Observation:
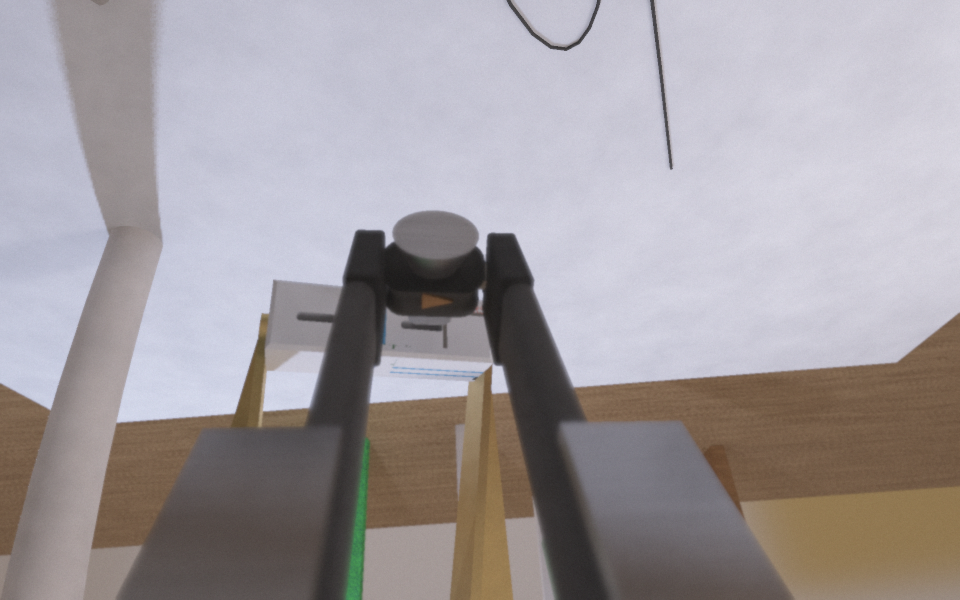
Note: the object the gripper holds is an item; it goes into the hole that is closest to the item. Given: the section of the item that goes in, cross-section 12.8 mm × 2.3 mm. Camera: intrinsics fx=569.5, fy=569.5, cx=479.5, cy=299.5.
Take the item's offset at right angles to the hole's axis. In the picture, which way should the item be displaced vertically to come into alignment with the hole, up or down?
Up
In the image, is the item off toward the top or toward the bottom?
Bottom
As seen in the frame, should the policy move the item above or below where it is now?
Above
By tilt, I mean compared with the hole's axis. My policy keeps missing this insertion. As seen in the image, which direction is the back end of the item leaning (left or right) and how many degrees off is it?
Left, 12 degrees
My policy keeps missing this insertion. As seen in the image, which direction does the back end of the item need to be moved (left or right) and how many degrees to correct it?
Right, 12 degrees
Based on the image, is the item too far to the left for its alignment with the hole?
No
